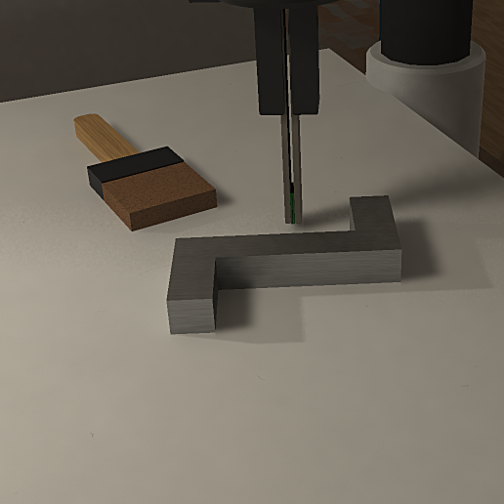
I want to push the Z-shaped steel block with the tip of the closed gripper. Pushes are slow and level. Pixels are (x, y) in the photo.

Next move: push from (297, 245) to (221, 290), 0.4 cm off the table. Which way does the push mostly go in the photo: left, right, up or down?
left

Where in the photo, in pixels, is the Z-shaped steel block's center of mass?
(287, 260)

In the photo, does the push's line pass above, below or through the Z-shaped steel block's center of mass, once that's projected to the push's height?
Above it

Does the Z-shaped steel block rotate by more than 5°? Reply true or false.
true
